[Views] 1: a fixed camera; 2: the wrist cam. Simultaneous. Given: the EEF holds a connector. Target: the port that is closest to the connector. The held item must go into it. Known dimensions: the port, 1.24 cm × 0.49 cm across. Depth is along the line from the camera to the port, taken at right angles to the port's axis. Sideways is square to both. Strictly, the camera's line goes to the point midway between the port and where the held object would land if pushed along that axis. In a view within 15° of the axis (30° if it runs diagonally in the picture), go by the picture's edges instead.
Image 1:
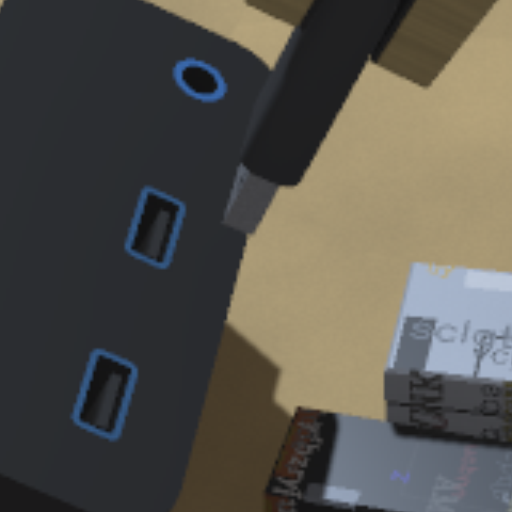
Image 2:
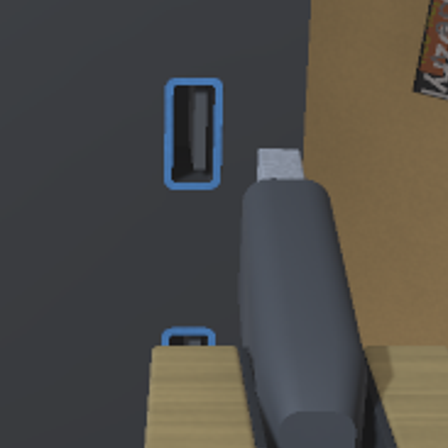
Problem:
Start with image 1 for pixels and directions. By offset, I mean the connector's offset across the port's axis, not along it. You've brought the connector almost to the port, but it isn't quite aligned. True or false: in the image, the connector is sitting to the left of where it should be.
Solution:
False
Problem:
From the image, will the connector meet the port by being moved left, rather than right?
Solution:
Yes
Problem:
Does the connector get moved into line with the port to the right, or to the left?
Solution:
left
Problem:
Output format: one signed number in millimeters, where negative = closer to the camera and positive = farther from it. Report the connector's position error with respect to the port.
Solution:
-1
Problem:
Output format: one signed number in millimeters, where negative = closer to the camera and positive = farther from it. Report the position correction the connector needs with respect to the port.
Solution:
1
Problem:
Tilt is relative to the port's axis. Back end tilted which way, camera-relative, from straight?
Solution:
Toward the camera.
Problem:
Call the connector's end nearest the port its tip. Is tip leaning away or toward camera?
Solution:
away
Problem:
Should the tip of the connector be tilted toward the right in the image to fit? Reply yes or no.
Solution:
no
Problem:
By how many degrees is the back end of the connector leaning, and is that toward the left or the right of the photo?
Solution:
3°, toward the left.
